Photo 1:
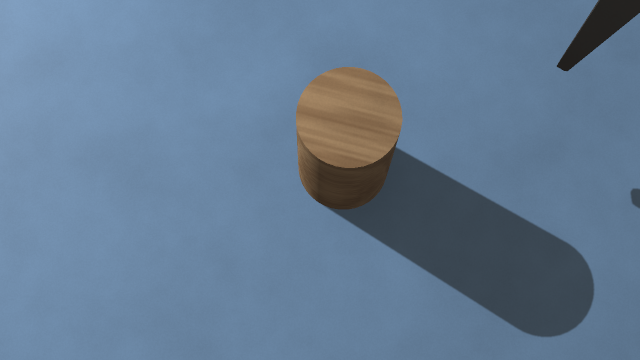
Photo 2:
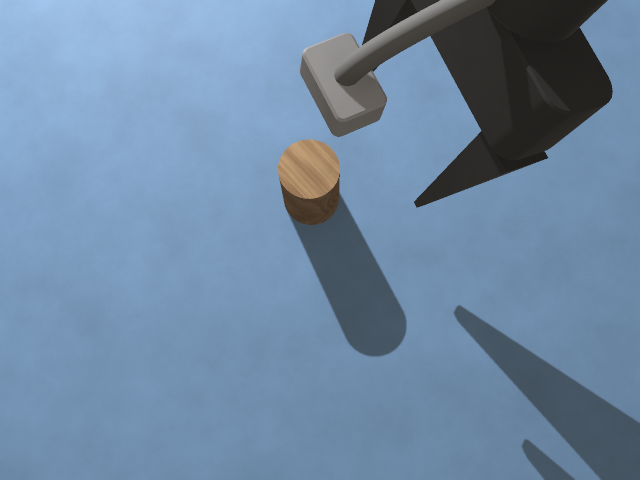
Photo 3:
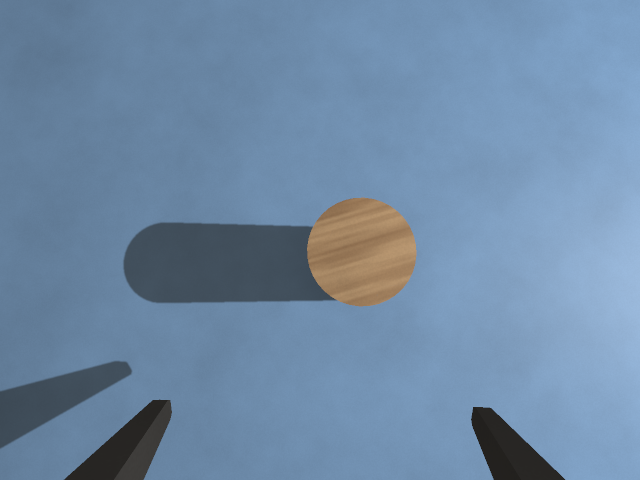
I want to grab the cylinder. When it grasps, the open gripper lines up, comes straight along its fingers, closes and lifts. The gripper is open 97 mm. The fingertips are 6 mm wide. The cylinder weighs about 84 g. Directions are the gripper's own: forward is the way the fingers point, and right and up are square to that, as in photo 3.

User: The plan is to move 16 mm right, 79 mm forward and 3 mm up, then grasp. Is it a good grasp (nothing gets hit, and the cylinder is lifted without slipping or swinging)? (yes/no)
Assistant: no

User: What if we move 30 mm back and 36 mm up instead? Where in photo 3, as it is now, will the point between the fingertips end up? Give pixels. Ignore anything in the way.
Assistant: [321, 376]

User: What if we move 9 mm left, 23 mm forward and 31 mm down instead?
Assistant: [298, 429]

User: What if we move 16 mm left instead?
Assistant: [270, 408]

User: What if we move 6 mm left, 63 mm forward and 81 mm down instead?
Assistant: [308, 447]

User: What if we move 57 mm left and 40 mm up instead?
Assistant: [127, 293]

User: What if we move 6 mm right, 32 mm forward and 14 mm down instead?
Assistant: [336, 380]

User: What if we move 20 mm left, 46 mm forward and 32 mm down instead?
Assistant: [279, 391]
